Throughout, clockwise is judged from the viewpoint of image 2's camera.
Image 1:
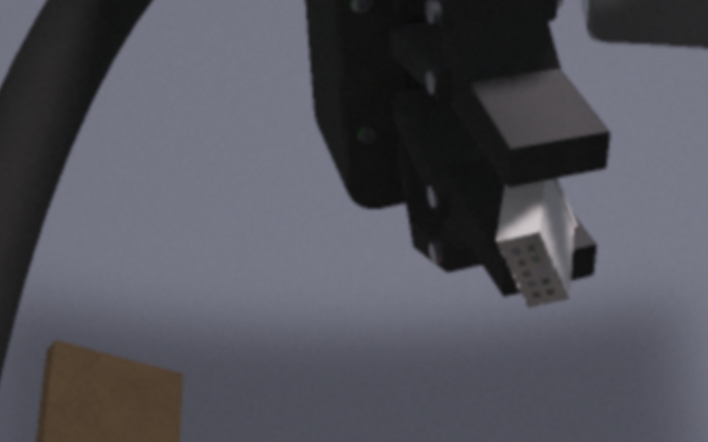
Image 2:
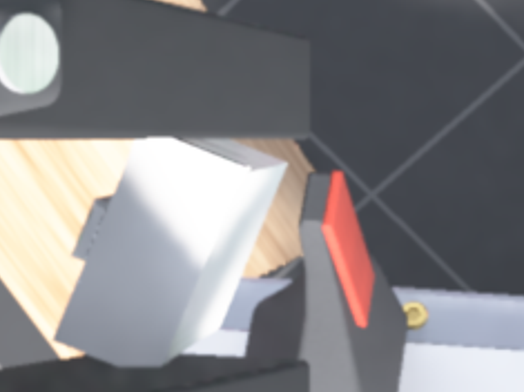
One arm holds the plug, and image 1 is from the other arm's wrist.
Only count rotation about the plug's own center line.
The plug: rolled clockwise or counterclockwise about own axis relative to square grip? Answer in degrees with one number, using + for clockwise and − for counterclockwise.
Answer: 22.4
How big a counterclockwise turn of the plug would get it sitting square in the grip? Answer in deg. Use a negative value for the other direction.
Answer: 22.4
